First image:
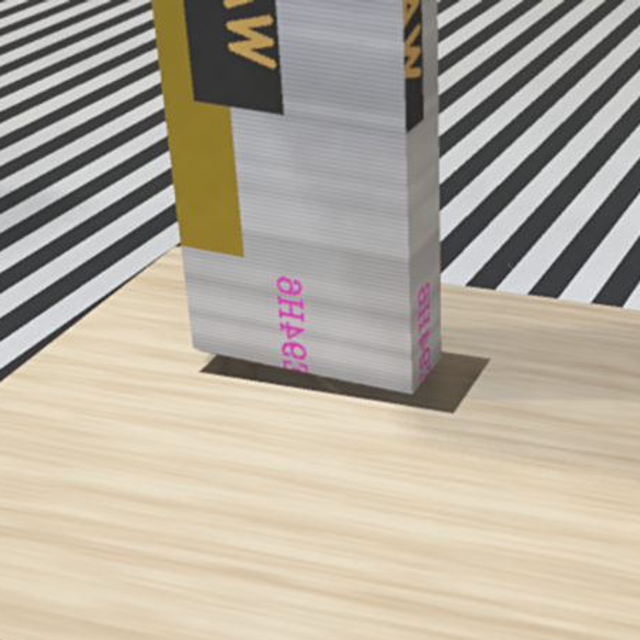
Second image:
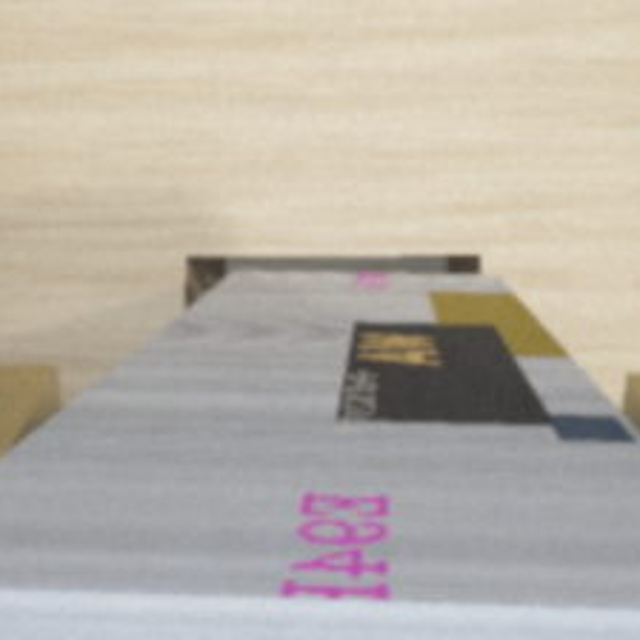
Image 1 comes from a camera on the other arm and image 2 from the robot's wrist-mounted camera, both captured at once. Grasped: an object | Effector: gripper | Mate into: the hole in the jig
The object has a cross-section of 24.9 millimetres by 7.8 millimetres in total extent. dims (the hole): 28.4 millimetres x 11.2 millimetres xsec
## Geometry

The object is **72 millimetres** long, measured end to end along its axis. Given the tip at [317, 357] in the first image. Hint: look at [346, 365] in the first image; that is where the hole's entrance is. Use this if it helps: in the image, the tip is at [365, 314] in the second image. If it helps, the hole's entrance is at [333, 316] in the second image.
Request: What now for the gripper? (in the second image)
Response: Tilt the object's tail end 2° to the right, pivoting on its tip. Move the object 3 mm to the left. Then slide it straight in.

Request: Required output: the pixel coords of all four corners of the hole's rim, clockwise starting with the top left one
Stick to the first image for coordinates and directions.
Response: [198, 372], [250, 322], [491, 358], [453, 413]

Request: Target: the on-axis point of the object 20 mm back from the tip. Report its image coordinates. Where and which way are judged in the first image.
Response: [306, 182]

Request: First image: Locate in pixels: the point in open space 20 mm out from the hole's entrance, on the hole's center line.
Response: [329, 189]

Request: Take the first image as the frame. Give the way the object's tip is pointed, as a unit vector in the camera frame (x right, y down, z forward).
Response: [-0.04, 0.86, 0.50]

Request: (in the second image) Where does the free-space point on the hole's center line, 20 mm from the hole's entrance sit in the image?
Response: [330, 360]

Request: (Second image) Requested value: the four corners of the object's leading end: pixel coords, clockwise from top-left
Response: [242, 276], [491, 280], [492, 354], [239, 348]

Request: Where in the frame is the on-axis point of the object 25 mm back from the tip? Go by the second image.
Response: [359, 372]

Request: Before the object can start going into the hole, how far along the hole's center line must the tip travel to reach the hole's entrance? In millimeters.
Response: 1 mm

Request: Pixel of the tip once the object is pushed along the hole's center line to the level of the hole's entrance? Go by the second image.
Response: [365, 313]

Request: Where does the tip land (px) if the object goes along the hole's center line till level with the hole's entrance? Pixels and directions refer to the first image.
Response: [318, 362]

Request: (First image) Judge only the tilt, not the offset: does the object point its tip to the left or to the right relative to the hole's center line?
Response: Left

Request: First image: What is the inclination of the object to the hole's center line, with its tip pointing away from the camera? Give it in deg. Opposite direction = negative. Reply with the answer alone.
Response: 1

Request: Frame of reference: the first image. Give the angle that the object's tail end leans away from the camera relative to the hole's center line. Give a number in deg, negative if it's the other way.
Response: -1
